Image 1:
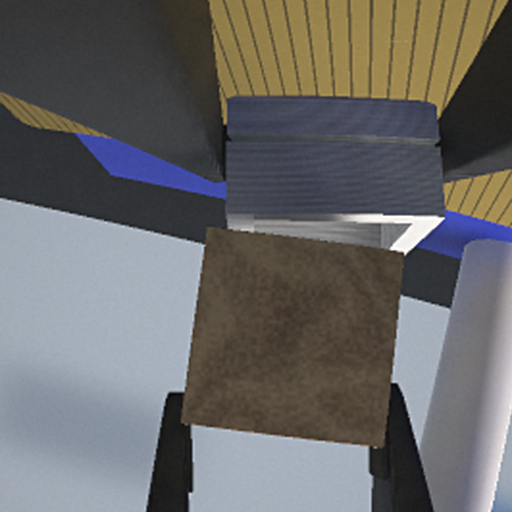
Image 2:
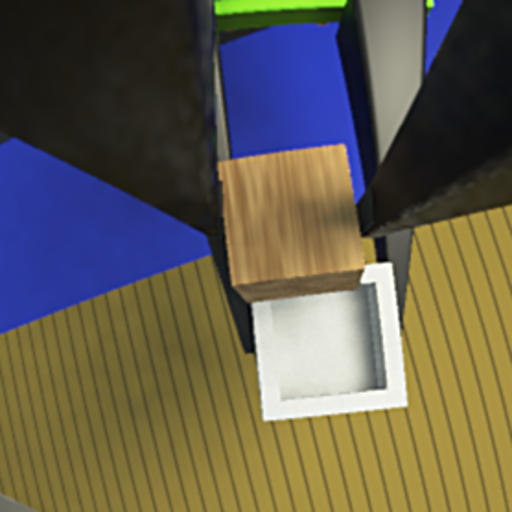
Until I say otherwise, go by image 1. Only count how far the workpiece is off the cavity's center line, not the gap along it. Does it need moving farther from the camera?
Yes.
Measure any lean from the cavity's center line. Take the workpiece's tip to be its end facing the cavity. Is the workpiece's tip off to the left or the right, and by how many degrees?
The right, 7°
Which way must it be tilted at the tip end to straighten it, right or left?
left
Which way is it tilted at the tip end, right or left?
right
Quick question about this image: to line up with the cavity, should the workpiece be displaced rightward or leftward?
It should be displaced rightward.
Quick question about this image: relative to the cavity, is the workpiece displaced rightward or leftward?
It's displaced leftward.
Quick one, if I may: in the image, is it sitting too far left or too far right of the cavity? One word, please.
left
